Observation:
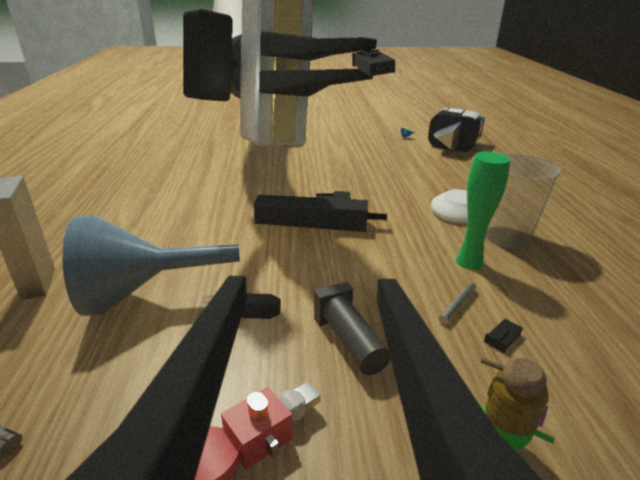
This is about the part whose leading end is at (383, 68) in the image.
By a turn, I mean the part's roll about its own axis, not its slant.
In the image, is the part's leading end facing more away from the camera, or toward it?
toward

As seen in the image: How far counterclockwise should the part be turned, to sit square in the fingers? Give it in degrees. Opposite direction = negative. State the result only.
-13.0

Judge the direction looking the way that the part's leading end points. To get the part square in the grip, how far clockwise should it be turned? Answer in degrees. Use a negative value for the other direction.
-13.0
